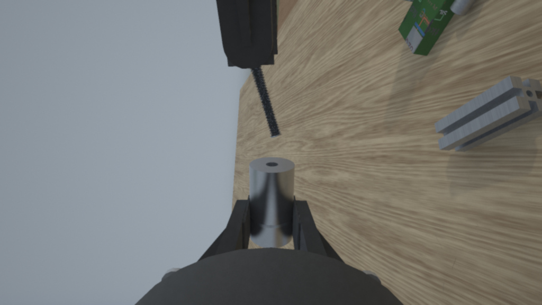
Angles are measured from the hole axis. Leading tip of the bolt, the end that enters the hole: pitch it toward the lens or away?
Away
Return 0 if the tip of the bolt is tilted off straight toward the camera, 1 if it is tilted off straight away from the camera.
0
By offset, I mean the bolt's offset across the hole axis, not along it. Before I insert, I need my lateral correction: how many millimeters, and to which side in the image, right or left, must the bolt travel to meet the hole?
2 mm, left
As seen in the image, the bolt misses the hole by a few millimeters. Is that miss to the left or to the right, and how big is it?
To the right, 2 mm
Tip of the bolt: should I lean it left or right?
Left.
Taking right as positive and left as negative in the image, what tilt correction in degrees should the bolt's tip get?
-17°
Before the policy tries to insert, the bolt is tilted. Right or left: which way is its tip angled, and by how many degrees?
Right, 17 degrees
